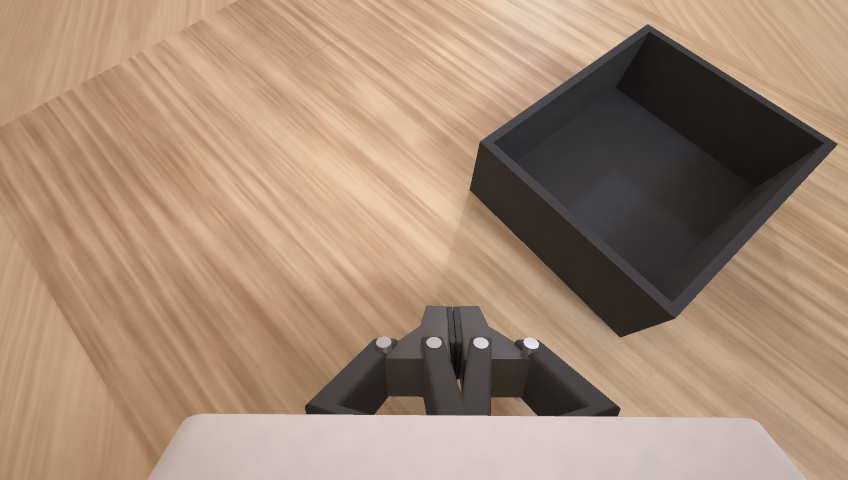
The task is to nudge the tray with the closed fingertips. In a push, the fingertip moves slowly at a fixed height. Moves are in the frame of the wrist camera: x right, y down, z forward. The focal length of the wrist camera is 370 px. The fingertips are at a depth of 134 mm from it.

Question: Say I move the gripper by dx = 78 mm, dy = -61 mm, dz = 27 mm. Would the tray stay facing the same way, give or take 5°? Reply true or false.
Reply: true

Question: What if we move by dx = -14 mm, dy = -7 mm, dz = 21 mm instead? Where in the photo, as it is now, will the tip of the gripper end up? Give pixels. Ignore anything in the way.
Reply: [415, 296]

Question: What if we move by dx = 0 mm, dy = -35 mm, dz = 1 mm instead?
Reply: [451, 229]

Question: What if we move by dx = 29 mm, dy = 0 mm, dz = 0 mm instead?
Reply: [531, 324]

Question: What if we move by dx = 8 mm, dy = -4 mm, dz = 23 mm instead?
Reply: [466, 303]

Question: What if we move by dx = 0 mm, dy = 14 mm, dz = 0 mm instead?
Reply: [451, 362]
